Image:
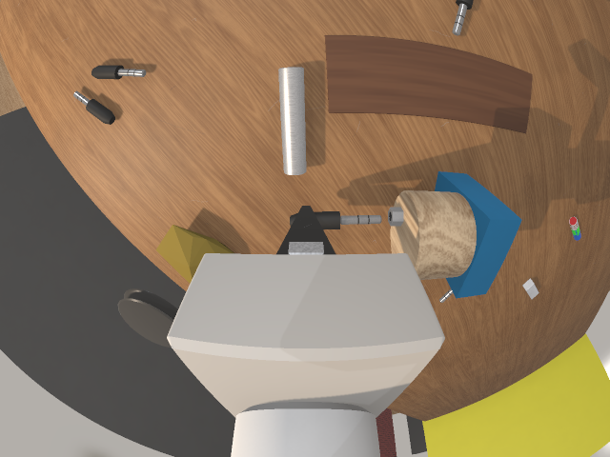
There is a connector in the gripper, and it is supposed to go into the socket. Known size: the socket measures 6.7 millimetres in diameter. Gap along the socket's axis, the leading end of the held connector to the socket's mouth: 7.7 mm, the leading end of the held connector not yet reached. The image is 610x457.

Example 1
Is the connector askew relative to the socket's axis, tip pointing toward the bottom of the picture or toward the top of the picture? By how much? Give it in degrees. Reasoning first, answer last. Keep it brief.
Tip at [381, 219]
50 mm back along its center line: [312, 220]
If it were straight, that would be at [312, 219]
The difference has a component of 1.1 px toward the bottom of the picture
At about 1.4 px/mm, that's 1.1 / 1.4 = 0.8 mm
Its back end leans asin(0.8 / 50) = 1° that way, so its tip points toward the top of the picture
Answer: 1° up
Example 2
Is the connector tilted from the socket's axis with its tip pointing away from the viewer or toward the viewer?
toward
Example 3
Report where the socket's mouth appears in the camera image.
[390, 216]
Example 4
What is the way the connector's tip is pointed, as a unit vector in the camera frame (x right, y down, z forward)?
[0.99, -0.02, -0.11]
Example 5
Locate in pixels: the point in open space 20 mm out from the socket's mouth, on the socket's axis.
[364, 216]
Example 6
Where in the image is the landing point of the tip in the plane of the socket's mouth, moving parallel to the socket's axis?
[391, 219]
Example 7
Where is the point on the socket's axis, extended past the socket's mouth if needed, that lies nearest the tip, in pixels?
[380, 216]
